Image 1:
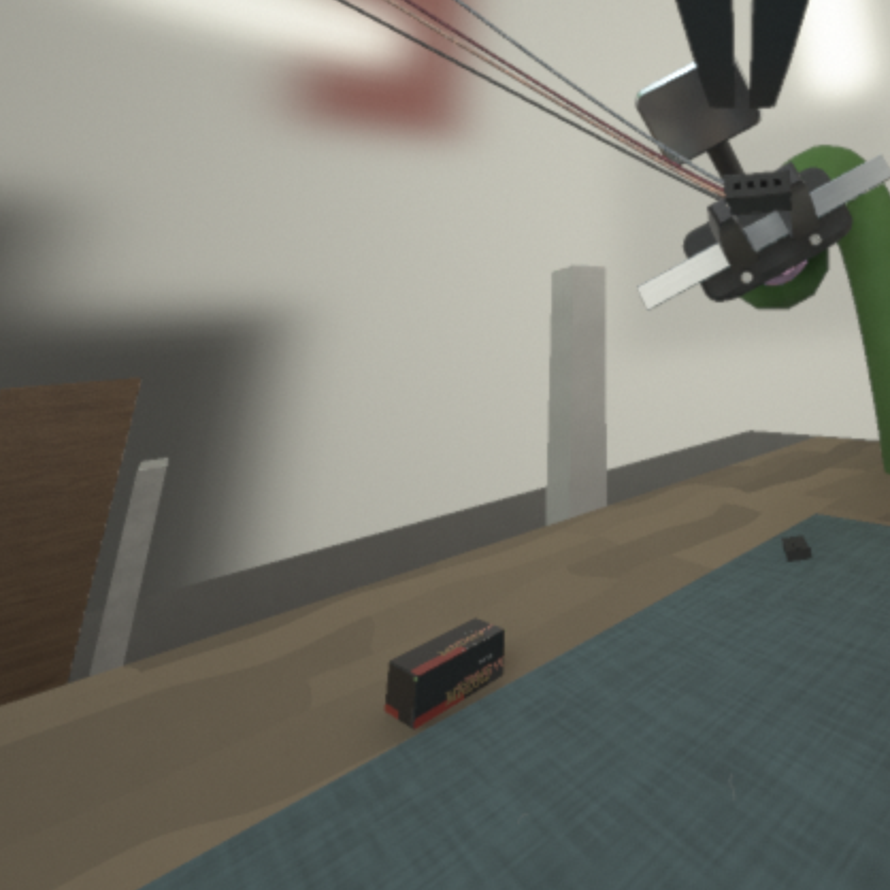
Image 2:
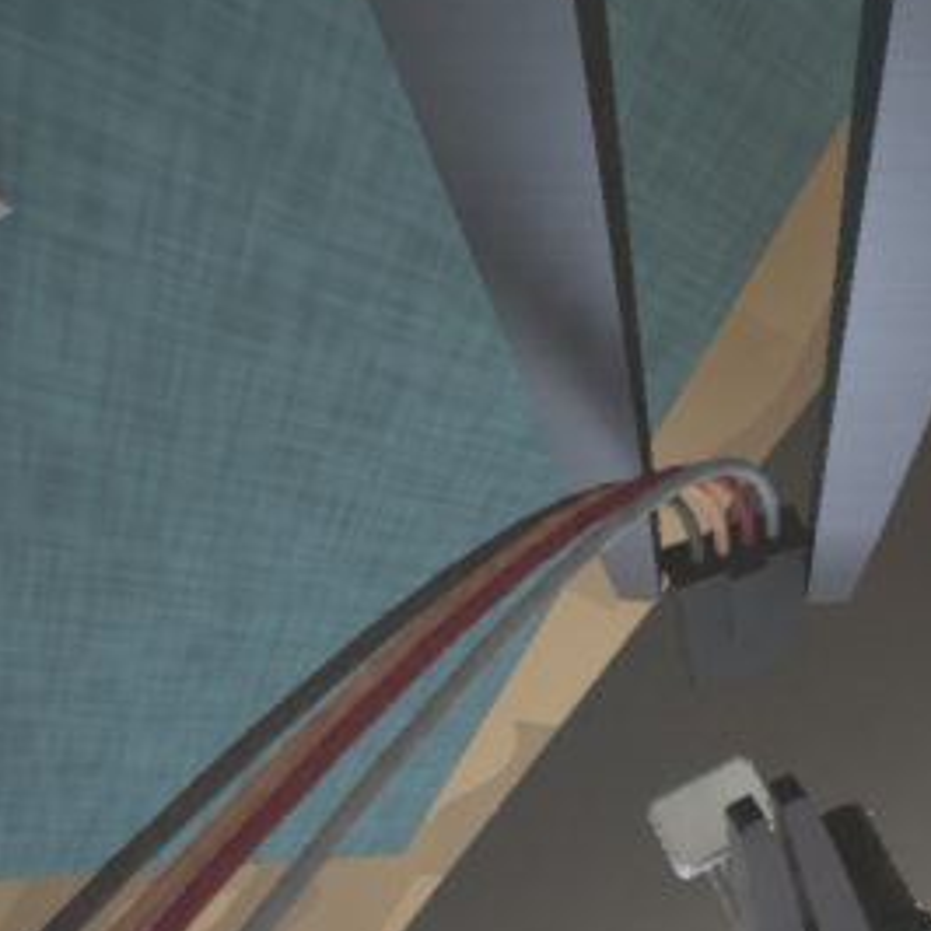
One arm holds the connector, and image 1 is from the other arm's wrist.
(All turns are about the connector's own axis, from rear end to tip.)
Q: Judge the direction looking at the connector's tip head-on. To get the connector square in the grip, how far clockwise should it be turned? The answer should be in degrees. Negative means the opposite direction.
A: -22.9
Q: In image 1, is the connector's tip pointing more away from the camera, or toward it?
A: toward
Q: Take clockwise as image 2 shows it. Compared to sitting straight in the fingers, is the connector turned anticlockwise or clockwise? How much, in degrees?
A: anticlockwise, 22.9°
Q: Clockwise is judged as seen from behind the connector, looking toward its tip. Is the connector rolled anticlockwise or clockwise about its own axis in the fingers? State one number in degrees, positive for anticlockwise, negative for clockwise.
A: 22.9
